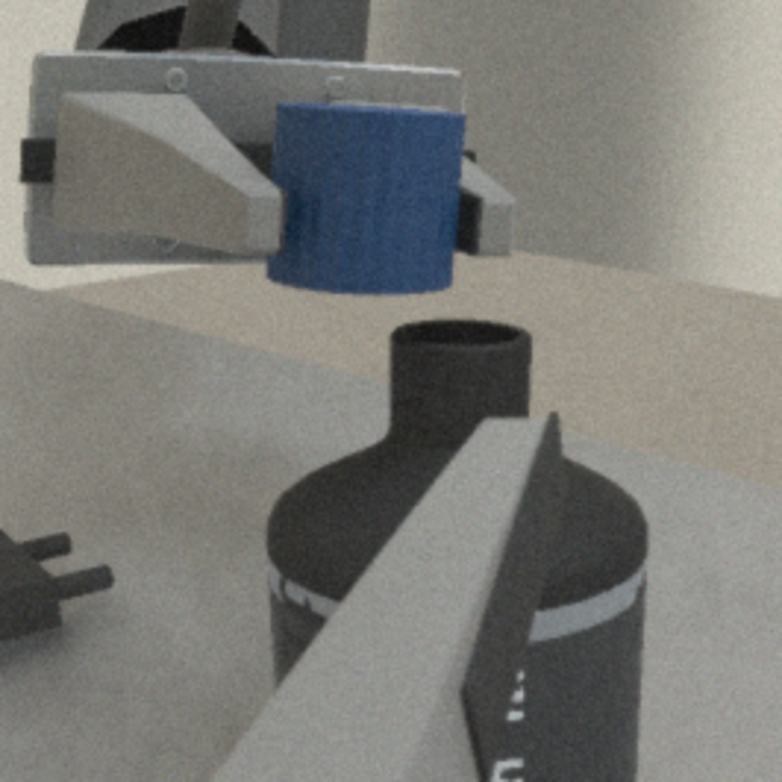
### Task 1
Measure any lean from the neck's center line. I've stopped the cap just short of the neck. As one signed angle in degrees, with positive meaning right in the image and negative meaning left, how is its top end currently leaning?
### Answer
2°

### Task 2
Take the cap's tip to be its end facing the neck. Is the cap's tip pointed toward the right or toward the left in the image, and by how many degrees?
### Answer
Toward the left, 2°

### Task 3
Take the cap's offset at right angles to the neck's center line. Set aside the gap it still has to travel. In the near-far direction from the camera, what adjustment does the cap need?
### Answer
Move it farther from the camera.

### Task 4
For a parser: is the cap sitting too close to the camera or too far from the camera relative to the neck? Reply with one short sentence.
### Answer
It is too close to the camera.

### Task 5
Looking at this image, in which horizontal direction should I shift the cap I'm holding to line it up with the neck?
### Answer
To the right.
